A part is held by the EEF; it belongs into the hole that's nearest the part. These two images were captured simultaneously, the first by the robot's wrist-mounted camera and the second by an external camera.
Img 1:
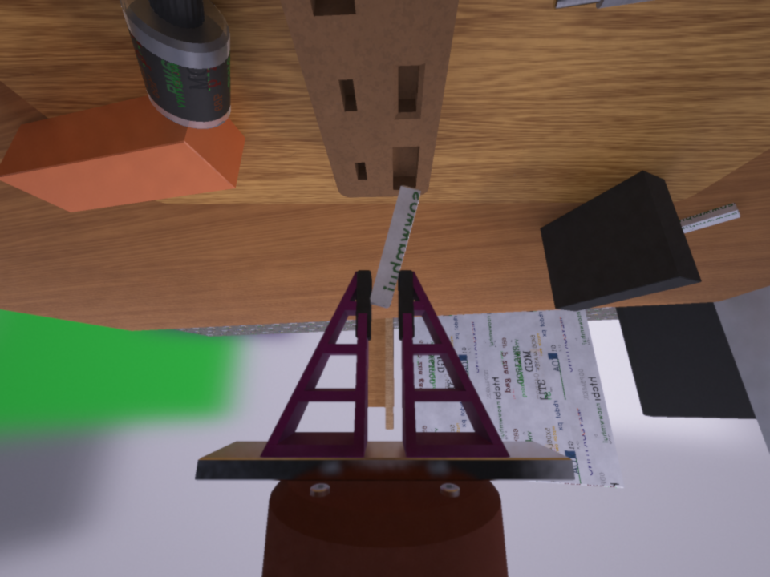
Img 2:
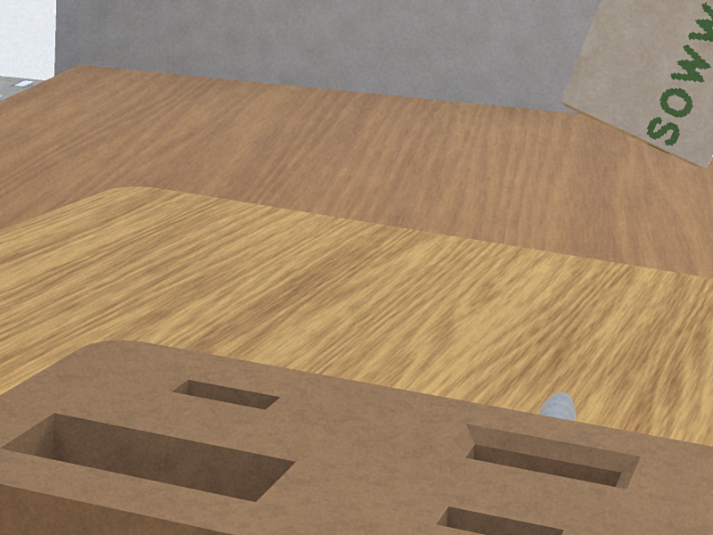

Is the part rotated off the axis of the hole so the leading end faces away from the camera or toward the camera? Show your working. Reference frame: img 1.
If it were straight, the part would be seen about 54° from end-on
It's seen about 71° from end-on
Its back end leans 71 - 54 = 17° away from the camera, so its leading end points toward the camera
Answer: Toward

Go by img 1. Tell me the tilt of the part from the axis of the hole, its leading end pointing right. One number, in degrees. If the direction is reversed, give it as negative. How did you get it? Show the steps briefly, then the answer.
Leading end at (410, 195)
30 mm back along its center line: (390, 268)
If it were straight, that would be at (412, 265)
The difference has a component of 23.0 px left
At about 2.64 px/mm, that's 23.0 / 2.64 = 8.7 mm
Its back end leans asin(8.7 / 30) = 17° that way, so its leading end points right
Answer: 17

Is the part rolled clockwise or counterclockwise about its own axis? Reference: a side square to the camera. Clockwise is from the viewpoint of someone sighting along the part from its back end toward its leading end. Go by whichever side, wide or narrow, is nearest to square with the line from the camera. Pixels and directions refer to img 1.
Counterclockwise

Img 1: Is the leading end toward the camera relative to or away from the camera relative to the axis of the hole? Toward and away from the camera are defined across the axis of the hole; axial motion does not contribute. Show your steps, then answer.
Img 1: leading end at (410, 195), hole at (408, 94)
Img 2: leading end at (638, 127), hole at (543, 455)
Let g be the gap along the axis, d the offset away from img 1's camera, and s the offset to the right in img 1
s ≈ -0.4 mm
In img 1 it looks 33.4 mm out along the axis: 0.61 g + 0.79 d = 33.4
In img 2 it looks 41.9 mm out along the axis: 0.93 g - 0.03 d + 0.36 s = 41.9
Solving: g = 45.4 mm, d = 7.2 mm
Answer: Away

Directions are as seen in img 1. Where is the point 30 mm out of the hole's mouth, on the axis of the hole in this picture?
(409, 150)

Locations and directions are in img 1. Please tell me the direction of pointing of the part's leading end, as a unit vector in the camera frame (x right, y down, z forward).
[0.26, -0.96, 0.00]

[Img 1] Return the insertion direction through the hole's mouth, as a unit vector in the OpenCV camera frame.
[0.00, -0.95, 0.31]

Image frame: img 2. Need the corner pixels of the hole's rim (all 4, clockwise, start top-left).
(476, 430), (623, 458), (613, 480), (461, 451)

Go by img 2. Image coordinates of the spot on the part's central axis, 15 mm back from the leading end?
(684, 24)

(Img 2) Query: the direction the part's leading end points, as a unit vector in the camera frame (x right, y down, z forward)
[-0.26, 0.77, 0.58]

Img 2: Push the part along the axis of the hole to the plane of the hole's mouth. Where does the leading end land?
(595, 465)

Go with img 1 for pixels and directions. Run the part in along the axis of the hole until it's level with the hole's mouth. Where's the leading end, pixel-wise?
(407, 109)

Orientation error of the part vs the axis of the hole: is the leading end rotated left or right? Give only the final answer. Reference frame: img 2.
Left

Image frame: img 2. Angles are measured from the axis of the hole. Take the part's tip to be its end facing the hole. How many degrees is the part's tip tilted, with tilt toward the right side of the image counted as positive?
-14°
